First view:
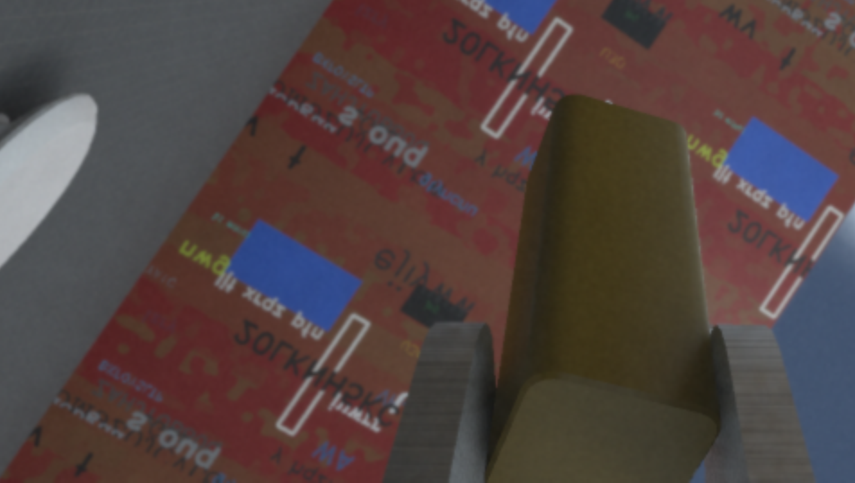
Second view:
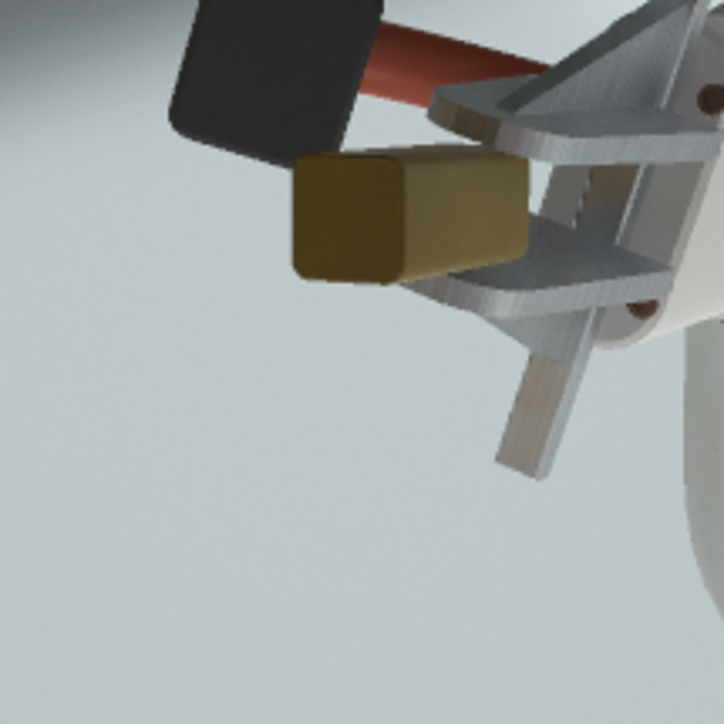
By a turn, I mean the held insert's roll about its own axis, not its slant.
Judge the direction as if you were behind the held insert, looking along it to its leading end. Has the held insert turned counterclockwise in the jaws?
no
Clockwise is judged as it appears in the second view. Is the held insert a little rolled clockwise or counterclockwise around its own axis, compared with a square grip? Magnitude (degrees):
counterclockwise, 18 degrees
